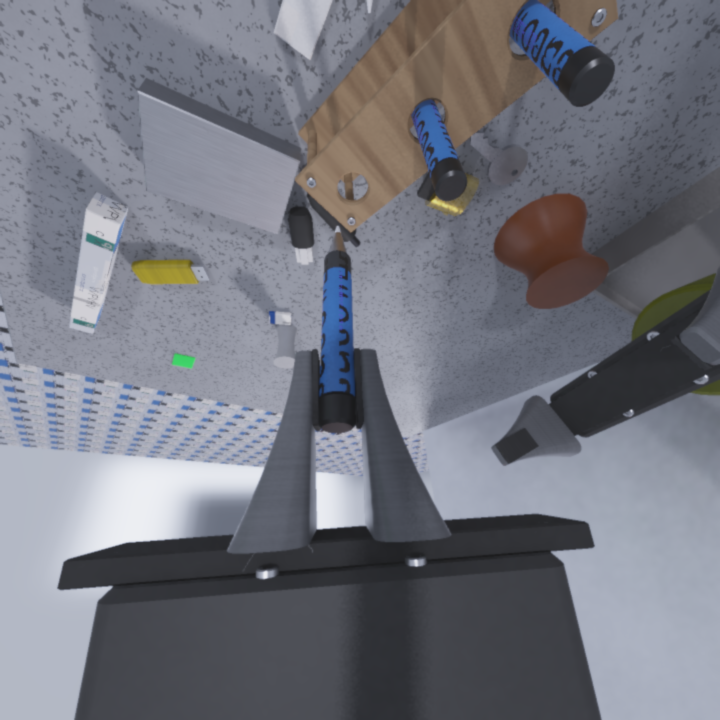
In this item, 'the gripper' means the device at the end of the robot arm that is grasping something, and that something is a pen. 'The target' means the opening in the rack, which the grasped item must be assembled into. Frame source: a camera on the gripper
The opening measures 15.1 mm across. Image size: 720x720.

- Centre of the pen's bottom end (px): x=337, y=227
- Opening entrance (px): x=353, y=189
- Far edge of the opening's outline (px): x=353, y=203
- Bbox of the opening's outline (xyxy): [337, 173, 368, 203]
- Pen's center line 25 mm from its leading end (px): x=337, y=266
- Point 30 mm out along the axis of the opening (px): x=356, y=229
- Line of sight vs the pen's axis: 35.1 degrees
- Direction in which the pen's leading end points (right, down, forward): [-0.03, -0.85, 0.53]
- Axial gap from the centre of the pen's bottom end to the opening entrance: 29 mm
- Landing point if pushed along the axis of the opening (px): x=336, y=189

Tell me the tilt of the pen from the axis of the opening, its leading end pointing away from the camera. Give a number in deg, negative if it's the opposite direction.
1.4

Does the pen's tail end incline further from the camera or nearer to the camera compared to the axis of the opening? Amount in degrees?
1.4 degrees nearer

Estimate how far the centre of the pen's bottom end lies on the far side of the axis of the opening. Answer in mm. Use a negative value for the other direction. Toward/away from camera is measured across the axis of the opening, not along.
-1

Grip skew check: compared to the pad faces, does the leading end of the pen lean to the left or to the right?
Right

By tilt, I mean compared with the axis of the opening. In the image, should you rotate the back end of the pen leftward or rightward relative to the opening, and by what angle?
Rightward, 1.7°
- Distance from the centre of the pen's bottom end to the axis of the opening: 8 mm
